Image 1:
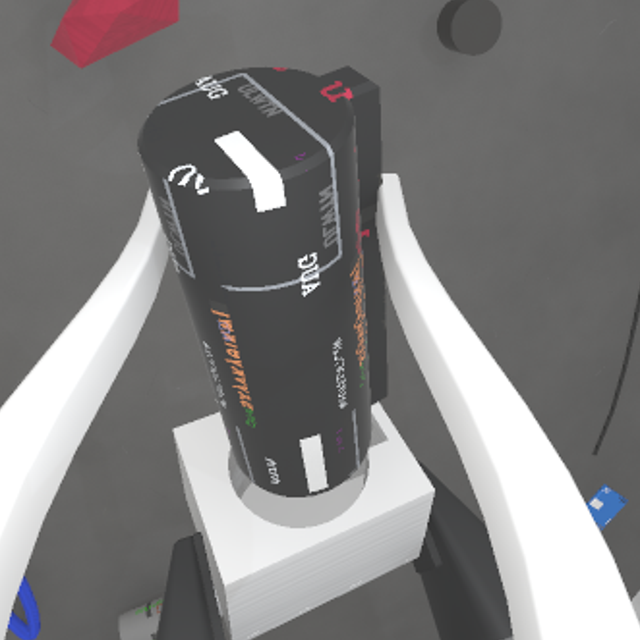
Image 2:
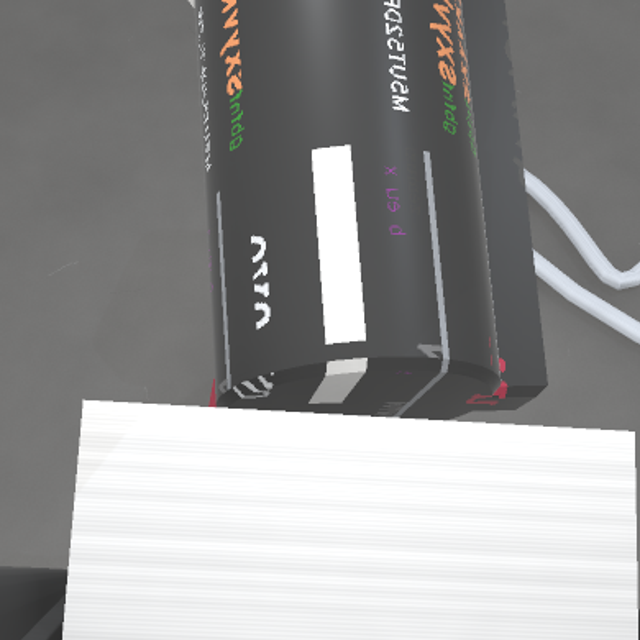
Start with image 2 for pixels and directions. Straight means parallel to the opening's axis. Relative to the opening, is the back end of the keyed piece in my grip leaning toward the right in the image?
No

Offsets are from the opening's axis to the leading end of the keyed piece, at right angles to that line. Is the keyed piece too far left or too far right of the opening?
right

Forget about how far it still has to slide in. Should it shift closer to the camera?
Yes

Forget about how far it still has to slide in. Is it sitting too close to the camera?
No
